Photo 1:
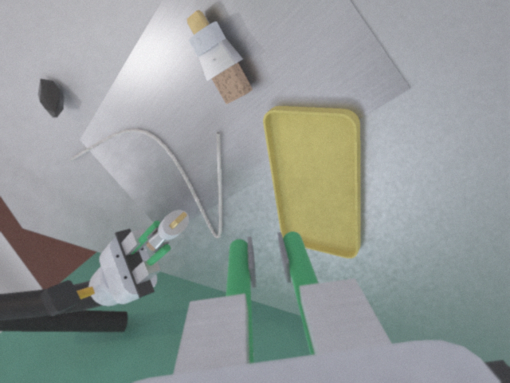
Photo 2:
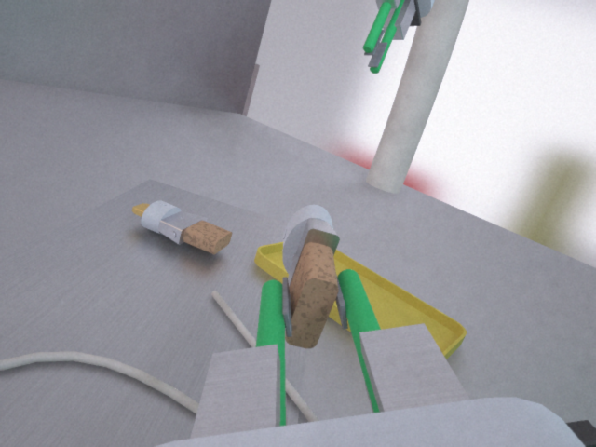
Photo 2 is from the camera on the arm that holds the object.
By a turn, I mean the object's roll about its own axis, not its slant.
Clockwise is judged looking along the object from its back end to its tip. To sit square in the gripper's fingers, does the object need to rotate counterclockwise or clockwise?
Counterclockwise

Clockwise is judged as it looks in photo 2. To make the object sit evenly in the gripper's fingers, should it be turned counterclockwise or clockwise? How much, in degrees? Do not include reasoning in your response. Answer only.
Counterclockwise, 24.7 deg
